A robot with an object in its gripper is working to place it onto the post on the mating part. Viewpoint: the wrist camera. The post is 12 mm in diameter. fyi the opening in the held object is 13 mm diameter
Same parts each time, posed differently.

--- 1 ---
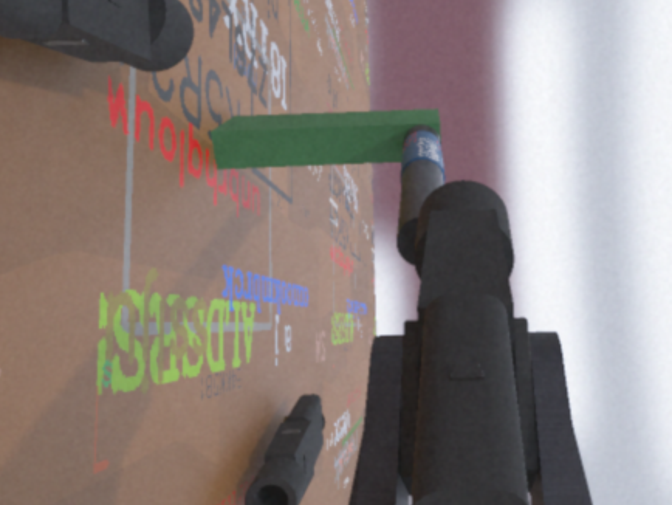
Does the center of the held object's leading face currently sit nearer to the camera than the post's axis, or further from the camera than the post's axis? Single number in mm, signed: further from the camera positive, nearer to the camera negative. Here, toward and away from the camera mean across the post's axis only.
-5.0

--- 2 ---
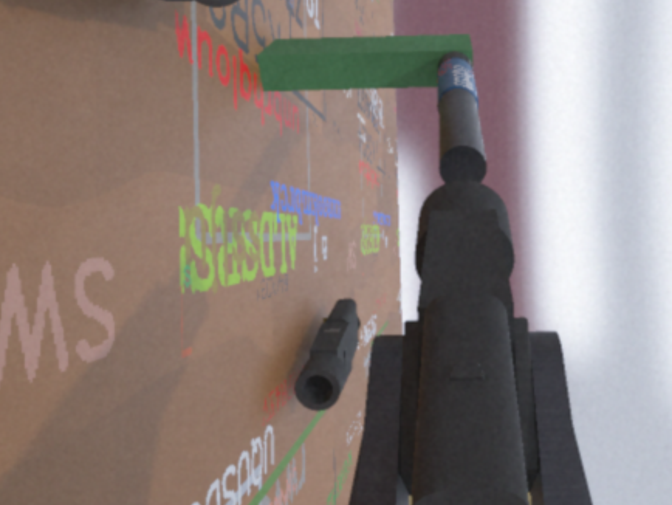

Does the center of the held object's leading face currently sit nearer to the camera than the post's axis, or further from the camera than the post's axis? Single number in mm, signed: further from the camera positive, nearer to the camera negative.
1.8

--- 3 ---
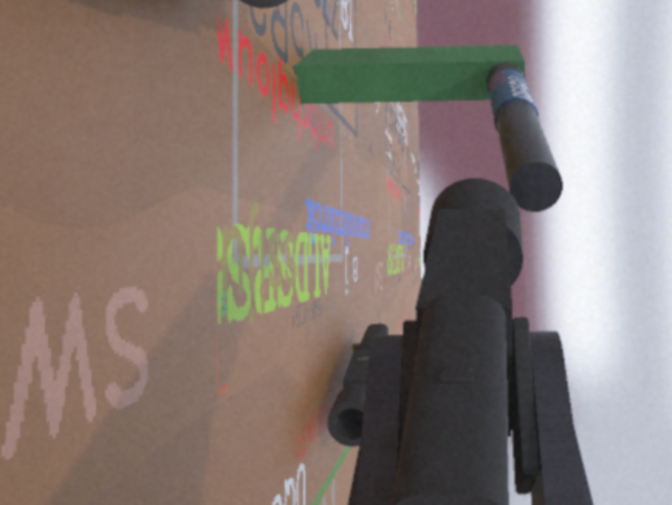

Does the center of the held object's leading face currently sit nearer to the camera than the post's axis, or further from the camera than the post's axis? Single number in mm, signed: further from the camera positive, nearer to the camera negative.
2.0

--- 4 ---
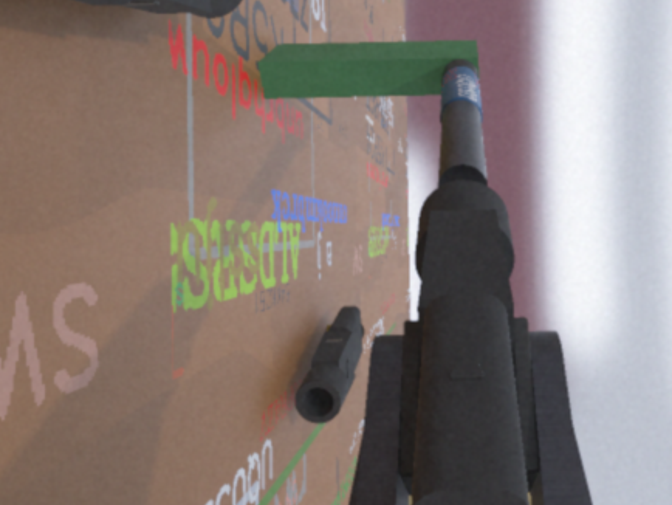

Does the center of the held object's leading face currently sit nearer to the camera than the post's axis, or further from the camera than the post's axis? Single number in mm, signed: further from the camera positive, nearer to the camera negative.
0.0

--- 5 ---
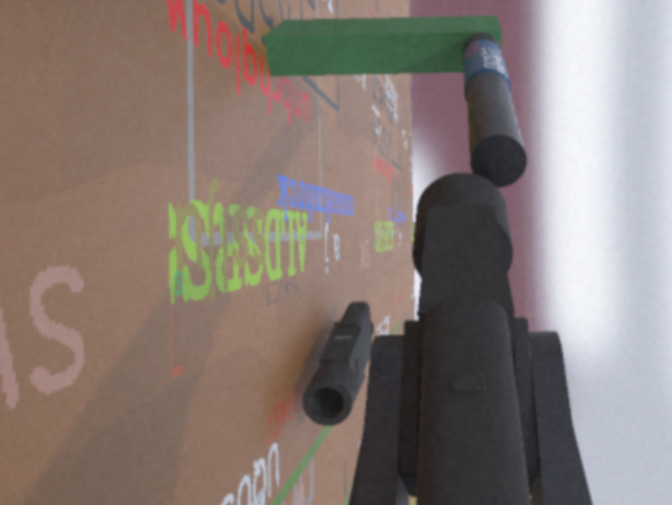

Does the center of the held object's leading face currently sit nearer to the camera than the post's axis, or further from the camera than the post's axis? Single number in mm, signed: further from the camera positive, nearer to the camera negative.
9.7
